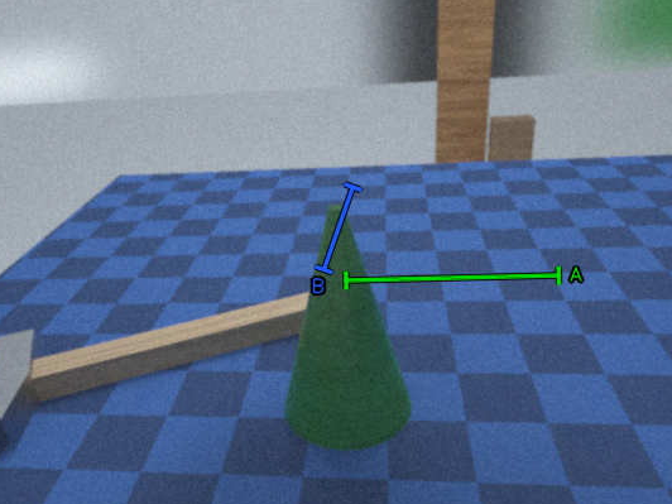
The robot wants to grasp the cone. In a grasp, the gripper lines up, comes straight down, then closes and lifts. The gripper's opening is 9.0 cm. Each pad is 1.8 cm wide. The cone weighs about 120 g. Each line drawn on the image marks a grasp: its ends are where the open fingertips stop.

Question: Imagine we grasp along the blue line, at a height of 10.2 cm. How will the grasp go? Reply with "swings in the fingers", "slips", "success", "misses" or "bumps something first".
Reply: success
